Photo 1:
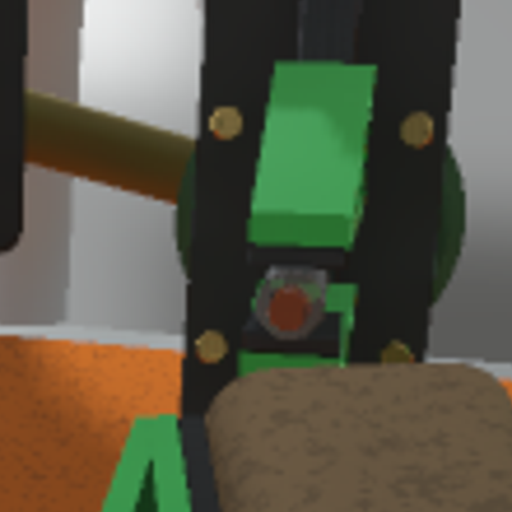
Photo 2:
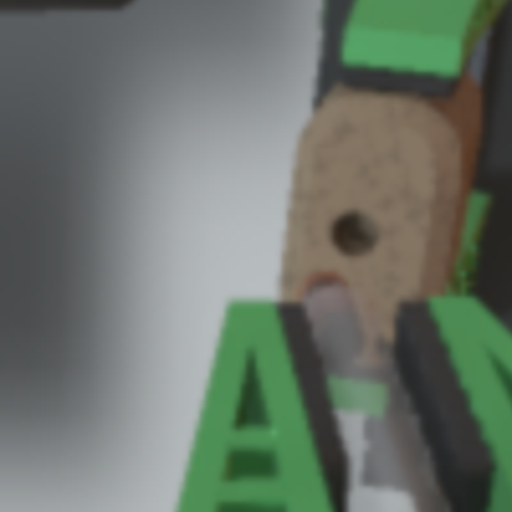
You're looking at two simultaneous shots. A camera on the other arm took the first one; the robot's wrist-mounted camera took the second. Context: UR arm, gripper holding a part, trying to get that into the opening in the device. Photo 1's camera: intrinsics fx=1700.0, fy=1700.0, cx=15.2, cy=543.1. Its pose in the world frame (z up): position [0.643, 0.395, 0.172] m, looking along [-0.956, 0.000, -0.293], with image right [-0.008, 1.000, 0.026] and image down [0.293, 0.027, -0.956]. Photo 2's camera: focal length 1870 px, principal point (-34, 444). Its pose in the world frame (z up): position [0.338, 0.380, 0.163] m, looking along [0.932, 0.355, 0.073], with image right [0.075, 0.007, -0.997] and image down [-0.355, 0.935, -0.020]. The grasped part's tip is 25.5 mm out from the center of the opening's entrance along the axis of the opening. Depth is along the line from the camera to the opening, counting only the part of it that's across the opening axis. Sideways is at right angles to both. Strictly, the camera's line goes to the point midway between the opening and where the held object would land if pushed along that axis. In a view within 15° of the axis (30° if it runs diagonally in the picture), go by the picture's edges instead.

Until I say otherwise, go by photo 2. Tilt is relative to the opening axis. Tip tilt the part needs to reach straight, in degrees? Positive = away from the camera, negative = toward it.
+3°
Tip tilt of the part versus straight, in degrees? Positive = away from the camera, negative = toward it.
-3°
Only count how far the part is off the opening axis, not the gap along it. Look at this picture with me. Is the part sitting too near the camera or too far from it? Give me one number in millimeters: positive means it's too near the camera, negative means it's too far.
+2 mm
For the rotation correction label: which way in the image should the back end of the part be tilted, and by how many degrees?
Left, 19°
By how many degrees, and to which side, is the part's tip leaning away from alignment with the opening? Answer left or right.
19 degrees, left
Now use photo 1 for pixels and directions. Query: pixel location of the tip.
(288, 311)
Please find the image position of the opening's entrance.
(349, 426)
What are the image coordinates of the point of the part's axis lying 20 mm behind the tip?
(294, 291)
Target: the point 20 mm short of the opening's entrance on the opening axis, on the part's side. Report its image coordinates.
(316, 328)
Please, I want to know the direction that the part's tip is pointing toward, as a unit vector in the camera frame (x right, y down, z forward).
[-0.19, 0.24, -0.95]
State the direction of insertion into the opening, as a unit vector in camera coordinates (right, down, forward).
[-0.01, 0.51, -0.86]
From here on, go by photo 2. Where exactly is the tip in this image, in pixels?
(324, 291)
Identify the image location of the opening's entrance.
(354, 234)
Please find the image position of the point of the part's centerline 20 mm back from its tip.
(364, 420)
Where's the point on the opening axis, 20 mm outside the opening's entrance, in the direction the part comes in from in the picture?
(322, 293)
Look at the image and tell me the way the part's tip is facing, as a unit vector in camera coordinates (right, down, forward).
[0.02, -0.52, 0.86]
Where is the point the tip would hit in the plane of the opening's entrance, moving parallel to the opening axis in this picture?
(364, 215)
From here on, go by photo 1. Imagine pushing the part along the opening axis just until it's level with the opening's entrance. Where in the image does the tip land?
(326, 434)
